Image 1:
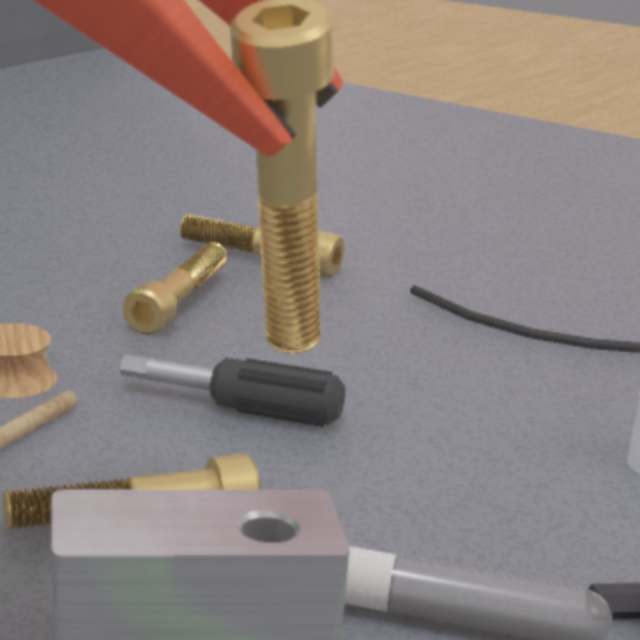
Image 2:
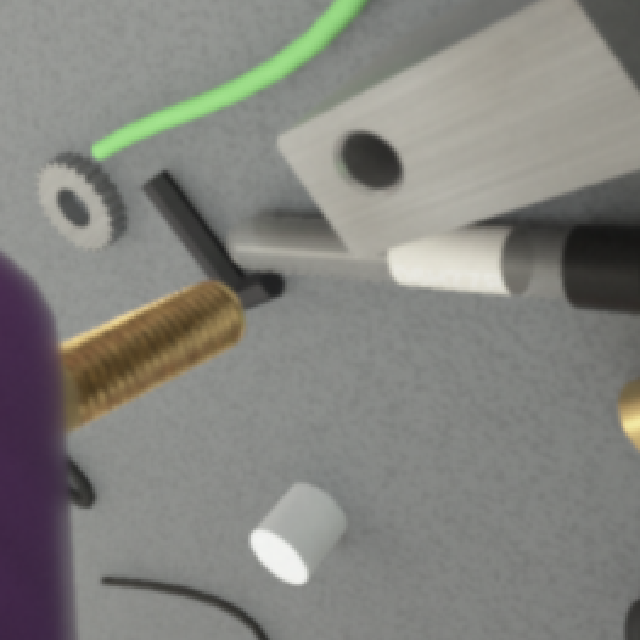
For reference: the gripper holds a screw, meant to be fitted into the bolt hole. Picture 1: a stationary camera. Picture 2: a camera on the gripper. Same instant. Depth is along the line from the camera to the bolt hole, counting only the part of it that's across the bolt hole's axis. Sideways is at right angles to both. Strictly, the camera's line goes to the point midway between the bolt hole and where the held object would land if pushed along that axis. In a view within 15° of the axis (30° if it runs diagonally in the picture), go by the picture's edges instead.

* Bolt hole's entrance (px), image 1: (268, 526)
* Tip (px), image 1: (293, 337)
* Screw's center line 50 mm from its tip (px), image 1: (285, 133)
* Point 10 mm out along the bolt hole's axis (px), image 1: (271, 488)
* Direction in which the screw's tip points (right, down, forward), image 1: [0.14, 0.76, 0.64]
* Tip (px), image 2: (218, 313)
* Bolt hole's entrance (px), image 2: (367, 164)
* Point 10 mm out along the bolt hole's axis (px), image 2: (339, 190)
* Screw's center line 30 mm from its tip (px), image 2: (88, 376)
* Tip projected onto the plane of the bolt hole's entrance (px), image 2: (363, 178)
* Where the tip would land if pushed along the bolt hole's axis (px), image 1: (279, 521)
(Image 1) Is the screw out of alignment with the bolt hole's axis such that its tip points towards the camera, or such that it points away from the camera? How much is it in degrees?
Away, 16°
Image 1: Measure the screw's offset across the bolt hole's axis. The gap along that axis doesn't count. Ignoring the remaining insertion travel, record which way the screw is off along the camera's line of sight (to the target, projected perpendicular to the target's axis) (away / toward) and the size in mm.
Away, 3 mm
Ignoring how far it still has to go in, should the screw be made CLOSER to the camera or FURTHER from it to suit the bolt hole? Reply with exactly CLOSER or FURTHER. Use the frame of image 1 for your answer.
CLOSER
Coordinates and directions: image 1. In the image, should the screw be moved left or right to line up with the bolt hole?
Left
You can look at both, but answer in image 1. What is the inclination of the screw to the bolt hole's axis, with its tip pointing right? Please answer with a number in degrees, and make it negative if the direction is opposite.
+5
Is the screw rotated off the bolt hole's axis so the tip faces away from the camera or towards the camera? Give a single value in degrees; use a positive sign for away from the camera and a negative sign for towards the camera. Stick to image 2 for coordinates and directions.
+12
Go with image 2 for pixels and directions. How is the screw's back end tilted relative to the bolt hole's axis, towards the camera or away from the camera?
Towards
